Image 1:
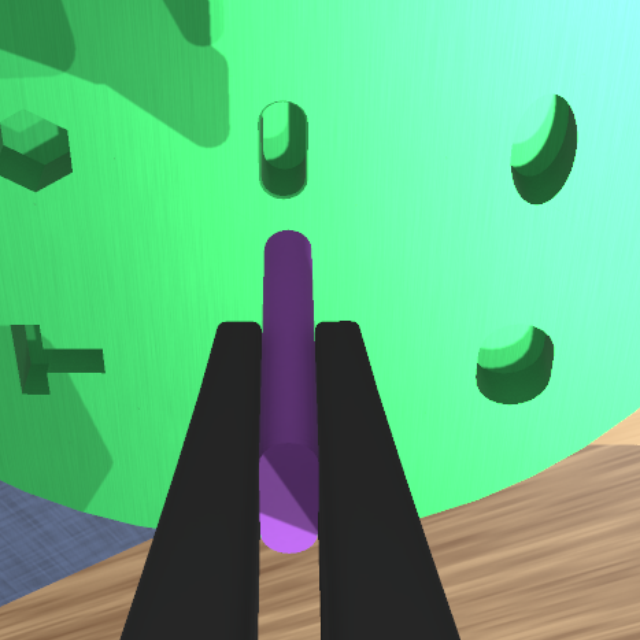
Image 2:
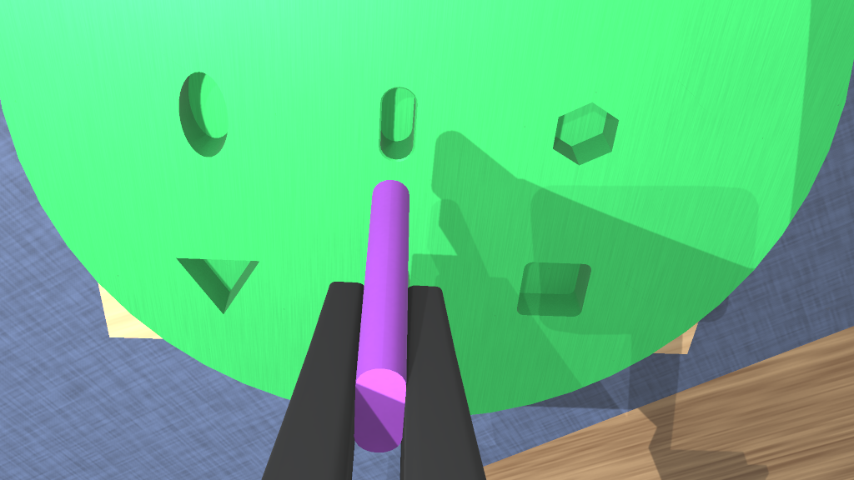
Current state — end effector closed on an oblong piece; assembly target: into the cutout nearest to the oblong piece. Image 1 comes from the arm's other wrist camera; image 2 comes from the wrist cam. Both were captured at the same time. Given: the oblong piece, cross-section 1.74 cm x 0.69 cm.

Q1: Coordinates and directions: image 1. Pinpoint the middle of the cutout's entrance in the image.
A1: [283, 151]
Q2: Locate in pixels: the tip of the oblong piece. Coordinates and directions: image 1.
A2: [288, 281]
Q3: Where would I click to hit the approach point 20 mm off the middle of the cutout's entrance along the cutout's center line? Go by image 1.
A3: [280, 212]
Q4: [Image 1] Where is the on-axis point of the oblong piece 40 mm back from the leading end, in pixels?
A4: [288, 459]
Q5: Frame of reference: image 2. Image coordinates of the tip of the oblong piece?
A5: [389, 219]
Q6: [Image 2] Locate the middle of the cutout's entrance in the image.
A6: [397, 125]
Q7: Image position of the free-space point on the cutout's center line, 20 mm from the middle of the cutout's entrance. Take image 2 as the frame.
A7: [398, 167]
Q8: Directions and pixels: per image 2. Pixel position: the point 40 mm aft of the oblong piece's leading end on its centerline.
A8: [381, 374]
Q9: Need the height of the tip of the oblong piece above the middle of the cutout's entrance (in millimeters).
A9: 39.5 mm
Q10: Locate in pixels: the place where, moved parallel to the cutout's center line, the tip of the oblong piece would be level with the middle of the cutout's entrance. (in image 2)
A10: [390, 126]
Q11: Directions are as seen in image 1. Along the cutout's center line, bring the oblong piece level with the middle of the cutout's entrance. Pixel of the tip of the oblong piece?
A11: [293, 149]
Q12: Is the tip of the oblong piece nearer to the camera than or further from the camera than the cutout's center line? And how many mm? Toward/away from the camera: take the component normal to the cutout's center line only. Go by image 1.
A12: Nearer, 0.4 mm
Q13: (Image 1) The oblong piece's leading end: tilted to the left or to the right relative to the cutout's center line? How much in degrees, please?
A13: Left, 1.3°
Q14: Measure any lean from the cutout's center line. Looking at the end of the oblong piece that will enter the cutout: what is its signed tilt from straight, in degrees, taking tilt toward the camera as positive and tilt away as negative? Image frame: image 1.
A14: -2.1°
